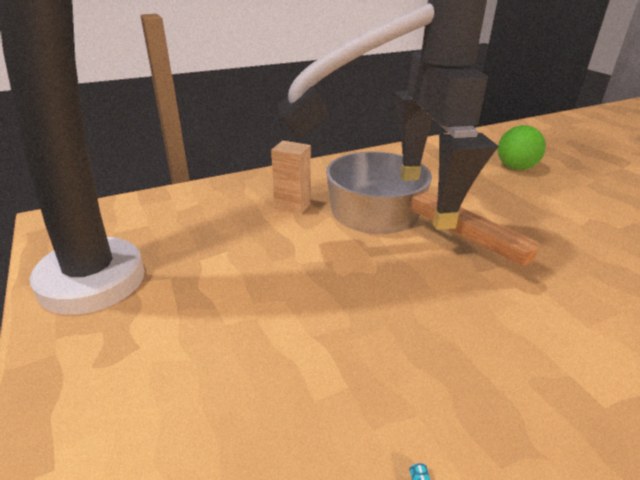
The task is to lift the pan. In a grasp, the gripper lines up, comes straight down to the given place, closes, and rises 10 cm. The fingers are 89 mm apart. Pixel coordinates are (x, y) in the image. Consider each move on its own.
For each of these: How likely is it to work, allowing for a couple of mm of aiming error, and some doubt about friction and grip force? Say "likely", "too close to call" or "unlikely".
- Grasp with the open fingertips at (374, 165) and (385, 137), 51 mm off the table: unlikely
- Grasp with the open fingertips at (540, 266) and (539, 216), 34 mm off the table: unlikely
